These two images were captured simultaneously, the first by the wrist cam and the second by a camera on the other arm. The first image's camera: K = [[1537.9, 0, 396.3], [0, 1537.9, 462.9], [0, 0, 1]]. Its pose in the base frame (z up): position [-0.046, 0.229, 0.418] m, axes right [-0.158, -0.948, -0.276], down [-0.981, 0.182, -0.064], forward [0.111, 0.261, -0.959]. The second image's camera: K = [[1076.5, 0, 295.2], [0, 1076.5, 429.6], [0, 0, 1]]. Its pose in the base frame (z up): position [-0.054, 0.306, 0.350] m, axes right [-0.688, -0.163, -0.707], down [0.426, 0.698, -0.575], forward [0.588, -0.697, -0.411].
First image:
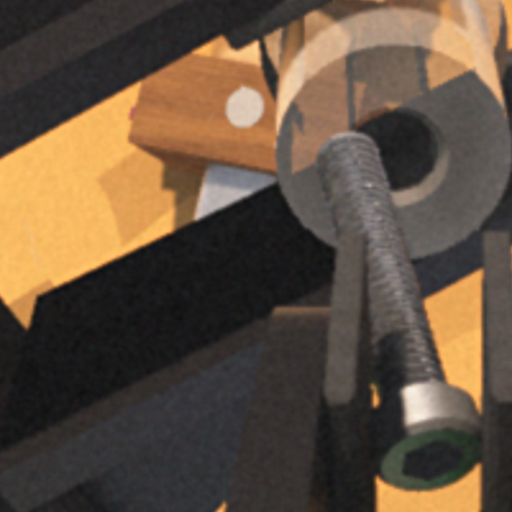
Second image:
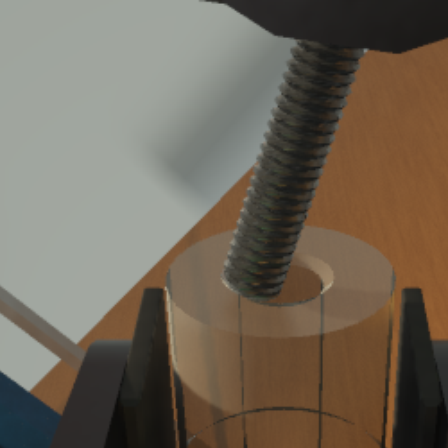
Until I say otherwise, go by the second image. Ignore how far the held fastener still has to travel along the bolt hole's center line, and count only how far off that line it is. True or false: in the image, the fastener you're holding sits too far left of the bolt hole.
True

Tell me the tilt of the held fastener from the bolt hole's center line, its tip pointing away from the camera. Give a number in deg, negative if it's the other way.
-1

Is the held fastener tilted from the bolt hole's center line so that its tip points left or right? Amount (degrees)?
Left, 18°

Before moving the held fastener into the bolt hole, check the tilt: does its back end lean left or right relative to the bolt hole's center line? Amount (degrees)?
Right, 18°

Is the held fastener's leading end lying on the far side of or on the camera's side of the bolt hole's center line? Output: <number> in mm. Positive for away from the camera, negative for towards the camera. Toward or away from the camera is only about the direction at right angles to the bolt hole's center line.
-2
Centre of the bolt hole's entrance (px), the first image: (394, 157)
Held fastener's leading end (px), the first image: (346, 155)
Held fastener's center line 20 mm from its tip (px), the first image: (415, 401)
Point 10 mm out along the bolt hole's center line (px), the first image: (401, 237)
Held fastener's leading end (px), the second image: (250, 284)
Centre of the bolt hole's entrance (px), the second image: (280, 276)
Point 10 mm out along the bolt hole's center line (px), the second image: (279, 126)
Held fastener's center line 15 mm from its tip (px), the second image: (327, 51)
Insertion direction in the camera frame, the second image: [0.00, 0.80, 0.60]
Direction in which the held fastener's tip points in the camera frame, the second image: [-0.30, 0.78, 0.55]
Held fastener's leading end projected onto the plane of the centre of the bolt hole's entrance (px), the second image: (250, 294)
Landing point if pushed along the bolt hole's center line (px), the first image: (346, 150)

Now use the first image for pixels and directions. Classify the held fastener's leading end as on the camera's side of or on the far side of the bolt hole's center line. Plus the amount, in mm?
Camera's side, 1 mm

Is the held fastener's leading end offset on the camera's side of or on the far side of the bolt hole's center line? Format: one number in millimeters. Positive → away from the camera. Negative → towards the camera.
-1
